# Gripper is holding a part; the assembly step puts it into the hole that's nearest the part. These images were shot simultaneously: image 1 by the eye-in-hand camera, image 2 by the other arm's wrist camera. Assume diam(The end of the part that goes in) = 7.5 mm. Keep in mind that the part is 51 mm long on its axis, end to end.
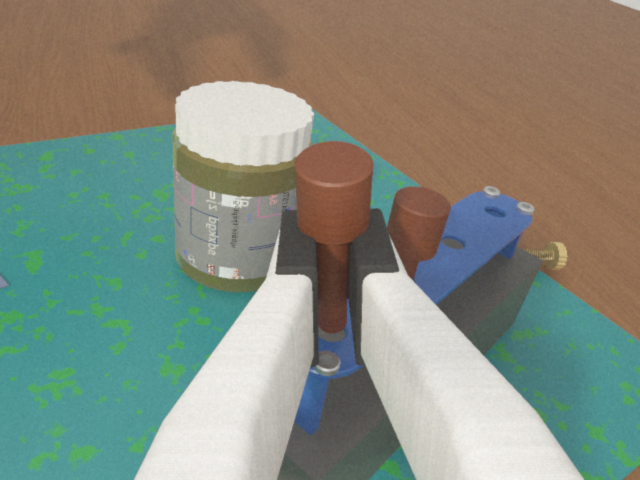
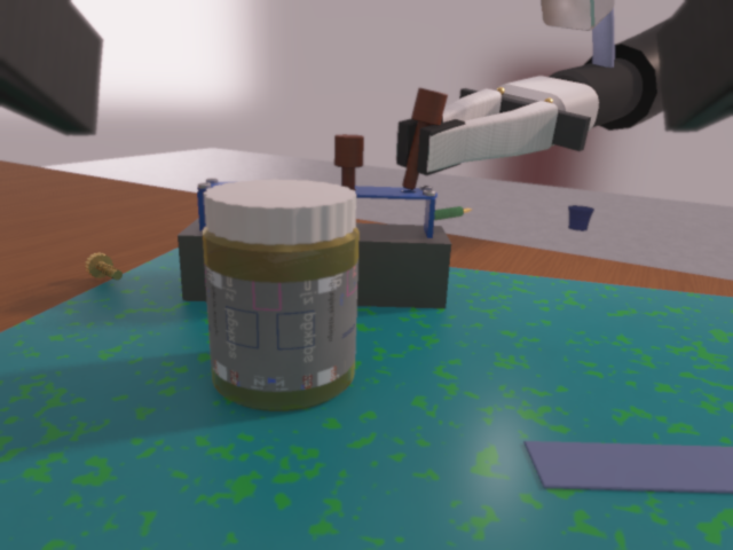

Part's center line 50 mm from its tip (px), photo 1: [334, 164]
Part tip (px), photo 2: [408, 188]
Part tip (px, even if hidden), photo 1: [332, 324]
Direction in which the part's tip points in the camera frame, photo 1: [0.01, 0.73, 0.68]
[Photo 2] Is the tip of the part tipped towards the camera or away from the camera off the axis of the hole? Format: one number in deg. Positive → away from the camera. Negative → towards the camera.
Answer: 0.1
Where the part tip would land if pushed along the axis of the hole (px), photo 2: [408, 191]
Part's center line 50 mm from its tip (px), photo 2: [433, 92]
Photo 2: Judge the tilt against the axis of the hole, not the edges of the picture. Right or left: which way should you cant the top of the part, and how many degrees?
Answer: Left, 11.0 degrees
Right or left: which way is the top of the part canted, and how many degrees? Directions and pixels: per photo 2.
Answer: Right, 11.0 degrees
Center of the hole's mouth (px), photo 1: [331, 329]
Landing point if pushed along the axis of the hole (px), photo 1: [331, 329]
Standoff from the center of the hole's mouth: 1.7 mm
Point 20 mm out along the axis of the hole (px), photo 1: [343, 269]
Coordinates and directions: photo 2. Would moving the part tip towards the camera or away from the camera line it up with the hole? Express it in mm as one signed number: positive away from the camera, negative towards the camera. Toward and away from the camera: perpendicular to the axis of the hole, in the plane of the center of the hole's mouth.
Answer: 0.1
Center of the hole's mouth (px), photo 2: [408, 191]
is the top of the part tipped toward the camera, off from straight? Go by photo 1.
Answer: yes
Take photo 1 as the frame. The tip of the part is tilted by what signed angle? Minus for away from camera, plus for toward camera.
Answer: -8.7°
